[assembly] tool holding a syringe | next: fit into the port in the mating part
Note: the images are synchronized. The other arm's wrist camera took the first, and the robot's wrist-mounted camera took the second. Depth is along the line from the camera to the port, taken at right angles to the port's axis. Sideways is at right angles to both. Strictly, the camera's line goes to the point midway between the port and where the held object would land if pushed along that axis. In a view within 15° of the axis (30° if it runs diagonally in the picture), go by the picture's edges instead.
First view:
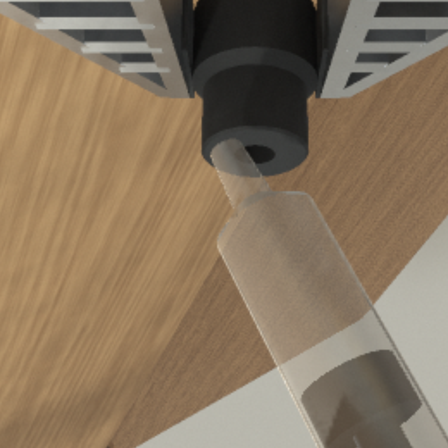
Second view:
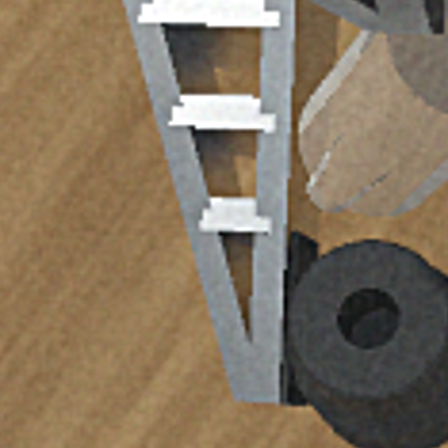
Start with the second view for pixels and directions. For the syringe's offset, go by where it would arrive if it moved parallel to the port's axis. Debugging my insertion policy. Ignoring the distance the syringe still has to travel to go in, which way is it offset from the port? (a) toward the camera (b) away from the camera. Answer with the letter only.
b

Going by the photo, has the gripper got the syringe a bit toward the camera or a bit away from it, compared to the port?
A bit away from the camera, 10.3 mm.

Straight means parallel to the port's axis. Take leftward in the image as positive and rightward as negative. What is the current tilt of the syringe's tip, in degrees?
24°

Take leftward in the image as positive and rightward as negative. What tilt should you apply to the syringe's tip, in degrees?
-24°

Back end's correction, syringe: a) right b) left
b
